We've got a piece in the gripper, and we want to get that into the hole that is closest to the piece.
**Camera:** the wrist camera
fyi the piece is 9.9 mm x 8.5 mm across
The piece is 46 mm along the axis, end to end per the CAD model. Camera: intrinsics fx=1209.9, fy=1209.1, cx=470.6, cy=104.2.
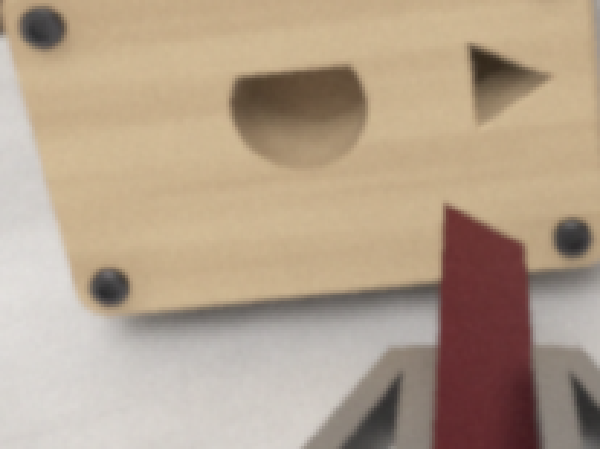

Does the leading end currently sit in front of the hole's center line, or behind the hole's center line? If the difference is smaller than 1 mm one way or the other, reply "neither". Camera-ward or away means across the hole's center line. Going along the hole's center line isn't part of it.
behind

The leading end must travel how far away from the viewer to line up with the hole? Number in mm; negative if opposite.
-4.8

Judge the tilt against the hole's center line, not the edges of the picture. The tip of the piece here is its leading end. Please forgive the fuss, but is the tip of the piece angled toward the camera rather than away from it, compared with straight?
No

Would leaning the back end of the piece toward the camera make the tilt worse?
Yes
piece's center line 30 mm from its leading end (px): [471, 402]

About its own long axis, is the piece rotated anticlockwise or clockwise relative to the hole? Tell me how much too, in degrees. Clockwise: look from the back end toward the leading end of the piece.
clockwise, 6°
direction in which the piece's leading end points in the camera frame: [0.00, -0.34, 0.94]
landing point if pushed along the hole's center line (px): [467, 121]
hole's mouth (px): [500, 84]
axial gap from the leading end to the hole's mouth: 33.2 mm
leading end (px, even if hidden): [471, 241]
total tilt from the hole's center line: 2°
